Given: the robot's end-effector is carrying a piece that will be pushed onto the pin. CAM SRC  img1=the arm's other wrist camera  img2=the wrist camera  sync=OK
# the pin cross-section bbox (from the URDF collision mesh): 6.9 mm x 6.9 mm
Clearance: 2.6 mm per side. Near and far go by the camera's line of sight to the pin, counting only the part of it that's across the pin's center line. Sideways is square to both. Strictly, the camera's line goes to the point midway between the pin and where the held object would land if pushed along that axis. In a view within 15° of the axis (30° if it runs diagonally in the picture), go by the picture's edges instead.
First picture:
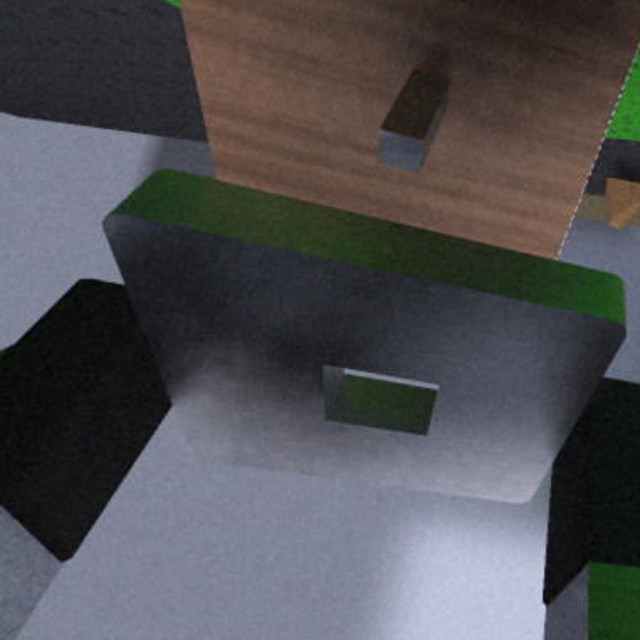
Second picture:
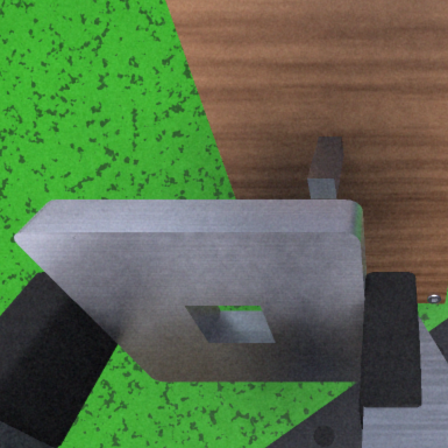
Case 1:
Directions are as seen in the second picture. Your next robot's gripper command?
Move the piece 9.9 mm right. Then push it straight on.
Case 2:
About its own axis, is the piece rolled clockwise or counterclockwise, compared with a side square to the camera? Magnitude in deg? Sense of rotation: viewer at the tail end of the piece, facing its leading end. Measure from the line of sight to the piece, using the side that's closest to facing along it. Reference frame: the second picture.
Counterclockwise, 25°
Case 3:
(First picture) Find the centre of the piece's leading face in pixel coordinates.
[395, 355]
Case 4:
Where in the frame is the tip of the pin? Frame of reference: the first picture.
[400, 152]
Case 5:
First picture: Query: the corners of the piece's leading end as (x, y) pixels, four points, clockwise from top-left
[146, 160], [631, 275], [531, 462], [220, 415]
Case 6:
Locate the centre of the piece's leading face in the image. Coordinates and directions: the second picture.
[243, 292]
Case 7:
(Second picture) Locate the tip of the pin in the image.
[322, 188]
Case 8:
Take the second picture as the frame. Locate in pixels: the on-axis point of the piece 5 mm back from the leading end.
[235, 316]
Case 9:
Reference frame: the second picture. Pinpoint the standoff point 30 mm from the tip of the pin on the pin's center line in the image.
[302, 280]
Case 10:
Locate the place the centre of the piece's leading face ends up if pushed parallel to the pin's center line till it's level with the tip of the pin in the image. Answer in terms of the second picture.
[284, 177]
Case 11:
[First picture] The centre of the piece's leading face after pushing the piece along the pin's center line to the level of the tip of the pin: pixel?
[453, 183]
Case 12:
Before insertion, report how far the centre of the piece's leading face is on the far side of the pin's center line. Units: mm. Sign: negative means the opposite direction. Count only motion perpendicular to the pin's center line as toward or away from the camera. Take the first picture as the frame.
+1.8
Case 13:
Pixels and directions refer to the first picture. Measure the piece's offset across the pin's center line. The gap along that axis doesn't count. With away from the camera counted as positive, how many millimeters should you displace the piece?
-1.8 mm
